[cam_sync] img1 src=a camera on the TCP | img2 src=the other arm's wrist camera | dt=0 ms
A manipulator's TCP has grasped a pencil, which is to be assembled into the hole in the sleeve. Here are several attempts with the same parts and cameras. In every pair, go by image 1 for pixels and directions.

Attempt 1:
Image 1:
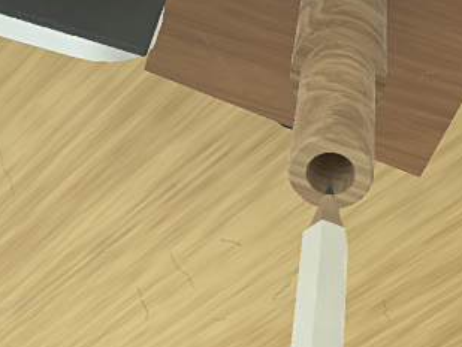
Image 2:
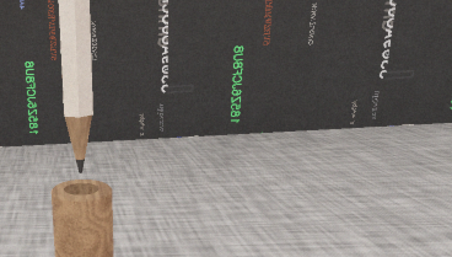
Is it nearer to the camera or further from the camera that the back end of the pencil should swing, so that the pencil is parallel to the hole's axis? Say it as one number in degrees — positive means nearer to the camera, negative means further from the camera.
0.0
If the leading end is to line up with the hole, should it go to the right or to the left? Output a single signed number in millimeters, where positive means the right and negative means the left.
0.0
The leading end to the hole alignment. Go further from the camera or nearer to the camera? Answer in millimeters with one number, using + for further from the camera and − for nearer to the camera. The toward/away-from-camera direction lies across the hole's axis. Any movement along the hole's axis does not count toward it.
0.0
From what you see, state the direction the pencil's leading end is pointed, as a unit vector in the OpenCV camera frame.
[0.03, -0.70, 0.72]

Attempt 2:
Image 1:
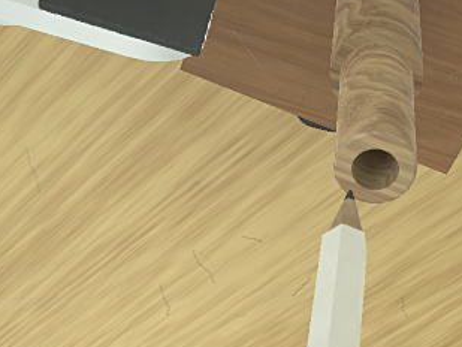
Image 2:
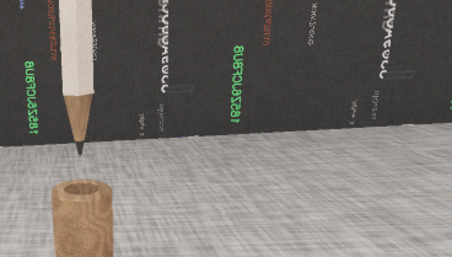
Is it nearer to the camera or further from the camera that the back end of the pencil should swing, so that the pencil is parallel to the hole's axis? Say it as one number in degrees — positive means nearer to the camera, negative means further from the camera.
-0.4
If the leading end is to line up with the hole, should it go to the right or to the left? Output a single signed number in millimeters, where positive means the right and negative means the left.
3.9
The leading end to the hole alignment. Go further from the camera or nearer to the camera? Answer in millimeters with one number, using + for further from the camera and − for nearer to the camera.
1.8
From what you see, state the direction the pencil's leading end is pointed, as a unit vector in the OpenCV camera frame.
[0.06, -0.69, 0.72]

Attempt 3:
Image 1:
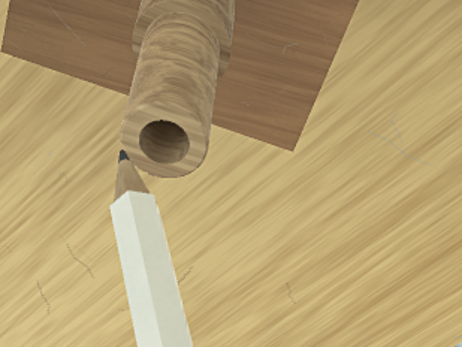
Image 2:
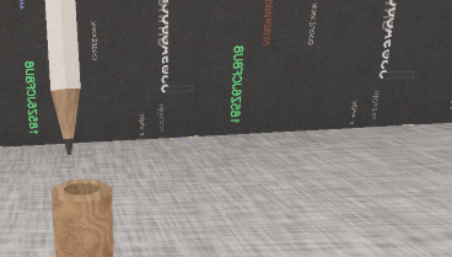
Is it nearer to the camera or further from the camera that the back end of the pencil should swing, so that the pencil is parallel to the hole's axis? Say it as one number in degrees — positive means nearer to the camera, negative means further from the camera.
0.6
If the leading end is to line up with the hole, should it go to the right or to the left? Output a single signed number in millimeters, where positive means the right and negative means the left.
5.8
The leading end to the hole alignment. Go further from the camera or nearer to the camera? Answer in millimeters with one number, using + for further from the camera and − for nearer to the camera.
2.9
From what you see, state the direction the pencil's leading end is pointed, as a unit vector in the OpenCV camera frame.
[-0.28, -0.73, 0.62]
